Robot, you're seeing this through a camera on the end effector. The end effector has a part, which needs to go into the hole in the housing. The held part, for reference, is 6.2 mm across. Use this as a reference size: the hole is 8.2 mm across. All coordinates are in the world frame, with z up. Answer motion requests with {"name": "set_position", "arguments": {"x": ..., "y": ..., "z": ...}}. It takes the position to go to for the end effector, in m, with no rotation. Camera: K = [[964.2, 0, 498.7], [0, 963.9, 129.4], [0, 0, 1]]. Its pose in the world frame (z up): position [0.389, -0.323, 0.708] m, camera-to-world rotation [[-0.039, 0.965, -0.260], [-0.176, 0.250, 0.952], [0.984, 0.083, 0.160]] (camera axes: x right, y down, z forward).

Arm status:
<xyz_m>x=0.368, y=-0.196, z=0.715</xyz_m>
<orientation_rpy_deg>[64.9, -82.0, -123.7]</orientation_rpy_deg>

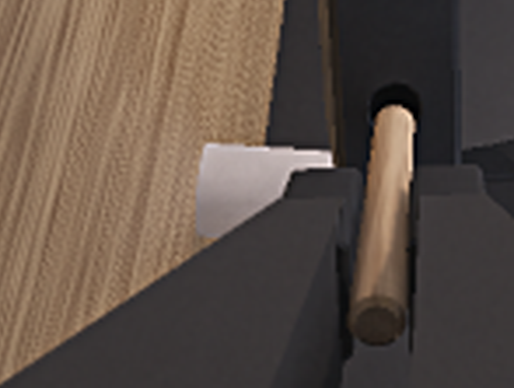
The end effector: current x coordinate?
0.368
